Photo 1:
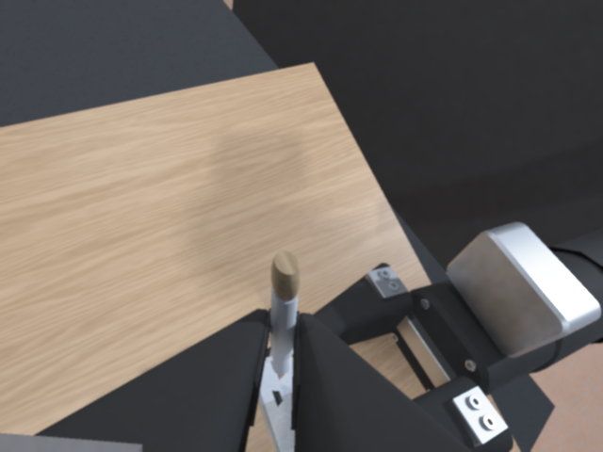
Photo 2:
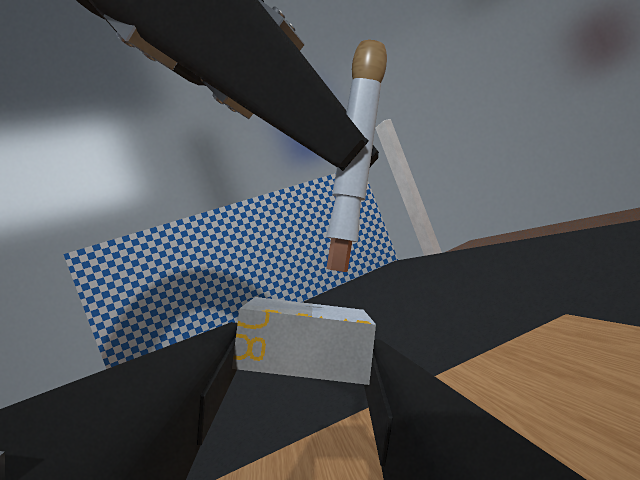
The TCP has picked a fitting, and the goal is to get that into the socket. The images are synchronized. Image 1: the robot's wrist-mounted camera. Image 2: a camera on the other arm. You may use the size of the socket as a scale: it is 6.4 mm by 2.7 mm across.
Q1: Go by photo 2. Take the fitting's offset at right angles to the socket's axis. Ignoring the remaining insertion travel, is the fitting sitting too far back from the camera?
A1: No.
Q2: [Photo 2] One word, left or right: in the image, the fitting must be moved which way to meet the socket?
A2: left
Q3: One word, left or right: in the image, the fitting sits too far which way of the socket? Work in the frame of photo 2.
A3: right
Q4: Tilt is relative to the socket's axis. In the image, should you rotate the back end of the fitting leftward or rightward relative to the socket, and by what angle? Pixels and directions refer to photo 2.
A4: Leftward, 2°
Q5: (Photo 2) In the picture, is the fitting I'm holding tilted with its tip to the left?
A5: Yes
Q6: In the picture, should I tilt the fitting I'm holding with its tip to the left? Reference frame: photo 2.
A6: No
